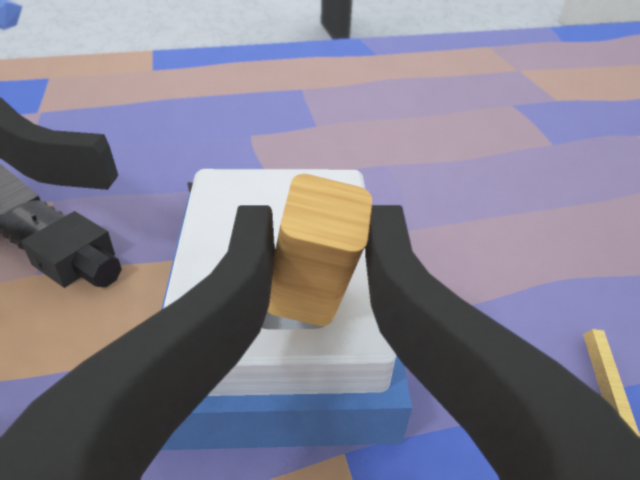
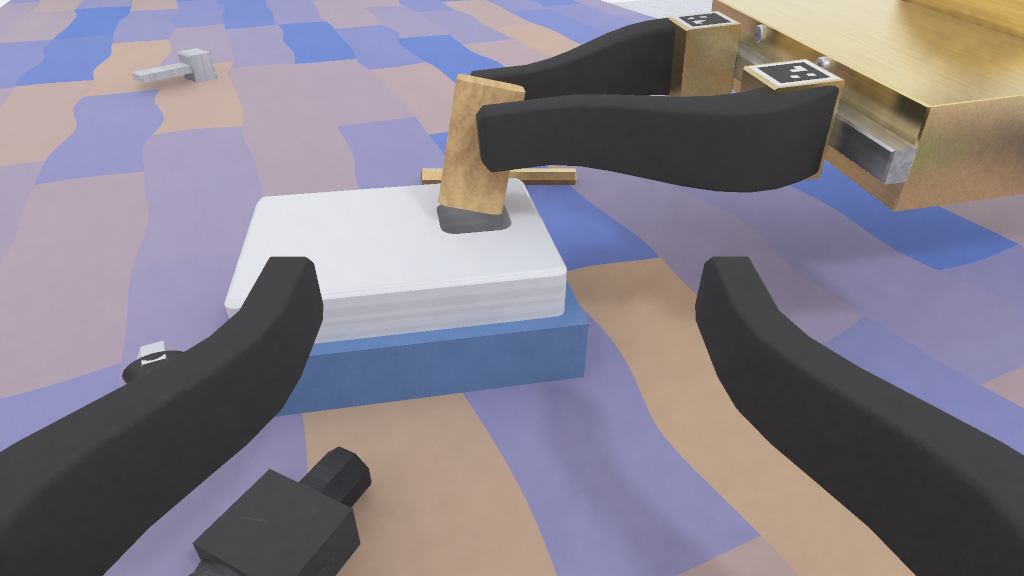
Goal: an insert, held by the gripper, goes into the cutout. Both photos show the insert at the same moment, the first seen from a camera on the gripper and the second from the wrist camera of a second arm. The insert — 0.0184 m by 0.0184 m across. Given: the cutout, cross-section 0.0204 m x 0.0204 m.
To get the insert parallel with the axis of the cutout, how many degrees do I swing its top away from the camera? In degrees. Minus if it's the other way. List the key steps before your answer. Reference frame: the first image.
Tip at [303, 290]
30 mm back along its center line: [324, 220]
If it were straight, that would be at [305, 199]
The difference has a component of 17.6 px nearer to the camera
At about 2.76 px/mm, that's 17.6 / 2.76 = 6.4 mm
Its top leans asin(6.4 / 30) = 12° that way, so its tip points further from the camera
Answer: 12
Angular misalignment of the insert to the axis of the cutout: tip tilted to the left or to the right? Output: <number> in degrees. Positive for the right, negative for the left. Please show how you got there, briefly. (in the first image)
Tip at [303, 290]
30 mm back along its center line: [324, 220]
If it were straight, that would be at [305, 199]
The difference has a component of 19.3 px to the right
At about 4.48 px/mm, that's 19.3 / 4.48 = 4.3 mm
Its top leans asin(4.3 / 30) = 8° that way, so its tip points to the left
Answer: -8
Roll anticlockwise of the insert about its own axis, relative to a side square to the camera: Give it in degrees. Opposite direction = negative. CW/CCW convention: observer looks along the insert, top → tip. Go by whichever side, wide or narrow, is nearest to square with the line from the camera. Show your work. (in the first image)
Across its tip, its midline runs from [269, 282] to [337, 298]
Square to the camera, that would run from [270, 280] to [336, 300]
So it's rolled about 5° anticlockwise
Answer: 5
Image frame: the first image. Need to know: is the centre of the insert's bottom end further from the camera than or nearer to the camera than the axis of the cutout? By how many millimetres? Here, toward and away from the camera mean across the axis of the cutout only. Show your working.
The first image: tip at [303, 290], cutout at [292, 299]
The second image: tip at [470, 201], cutout at [473, 215]
Let g be the gap along the axis, d the offset away from the first image's camera, and s the offset to the right in the first image
s ≈ 3.0 mm
In the first image it looks 2.3 mm out along the axis: 0.67 g + 0.74 d - 0.01 s = 2.3
In the second image it looks 4.1 mm out along the axis: 0.89 g - 0.05 d + 0.45 s = 4.1
Solving: g = 3.1 mm, d = 0.3 mm
Answer: 0.3 mm further
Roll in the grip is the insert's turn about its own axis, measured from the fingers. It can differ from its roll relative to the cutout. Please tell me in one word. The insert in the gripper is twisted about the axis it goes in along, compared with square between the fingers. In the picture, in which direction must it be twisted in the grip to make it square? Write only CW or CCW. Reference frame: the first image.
CCW
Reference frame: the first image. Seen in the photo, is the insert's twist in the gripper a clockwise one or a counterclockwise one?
It's a clockwise twist.
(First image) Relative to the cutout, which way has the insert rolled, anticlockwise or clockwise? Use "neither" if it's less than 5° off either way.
Clockwise
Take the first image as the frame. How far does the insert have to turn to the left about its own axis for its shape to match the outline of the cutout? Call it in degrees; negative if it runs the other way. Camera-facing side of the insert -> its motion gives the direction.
-10
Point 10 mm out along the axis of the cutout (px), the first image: [292, 272]
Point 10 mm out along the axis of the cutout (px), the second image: [472, 183]
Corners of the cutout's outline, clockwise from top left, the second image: [435, 203], [501, 197], [514, 228], [441, 235]
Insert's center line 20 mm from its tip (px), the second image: [482, 133]
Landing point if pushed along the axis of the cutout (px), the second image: [471, 211]
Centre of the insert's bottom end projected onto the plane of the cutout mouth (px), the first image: [303, 298]
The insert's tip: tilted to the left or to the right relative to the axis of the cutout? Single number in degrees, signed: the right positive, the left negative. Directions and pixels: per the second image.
-11
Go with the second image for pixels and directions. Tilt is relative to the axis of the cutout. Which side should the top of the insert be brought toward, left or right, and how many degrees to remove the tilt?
Left, 11°
